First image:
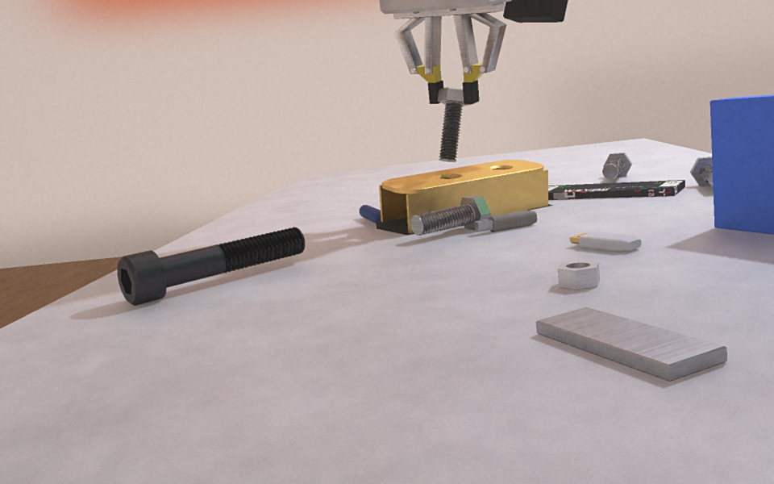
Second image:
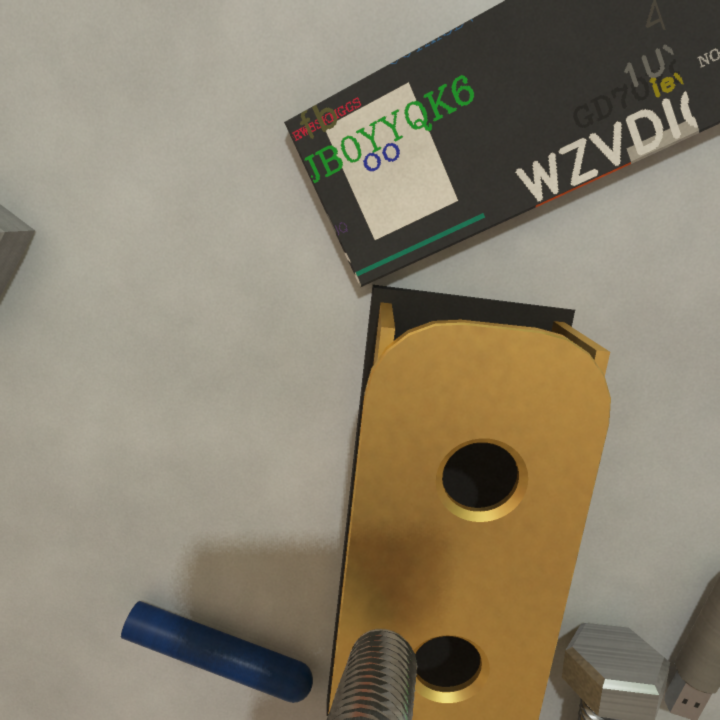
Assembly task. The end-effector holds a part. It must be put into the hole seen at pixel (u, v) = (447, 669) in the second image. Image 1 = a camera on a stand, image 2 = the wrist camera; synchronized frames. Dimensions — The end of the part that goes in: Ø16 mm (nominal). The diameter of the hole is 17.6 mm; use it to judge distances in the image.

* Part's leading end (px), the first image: (447, 161)
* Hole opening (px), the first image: (449, 176)
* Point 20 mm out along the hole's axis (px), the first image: (448, 152)
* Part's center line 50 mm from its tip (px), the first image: (454, 102)
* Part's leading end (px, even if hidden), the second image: (383, 661)
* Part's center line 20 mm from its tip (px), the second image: (372, 711)
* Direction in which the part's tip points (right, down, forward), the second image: [0.15, 0.03, 0.99]
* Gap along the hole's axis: 9.4 mm
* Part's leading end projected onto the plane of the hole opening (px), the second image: (382, 631)
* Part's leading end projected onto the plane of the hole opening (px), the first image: (447, 171)
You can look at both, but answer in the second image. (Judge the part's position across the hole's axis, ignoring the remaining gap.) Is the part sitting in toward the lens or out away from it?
in
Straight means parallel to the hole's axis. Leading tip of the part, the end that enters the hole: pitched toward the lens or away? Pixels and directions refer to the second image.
Away
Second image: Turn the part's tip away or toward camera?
toward
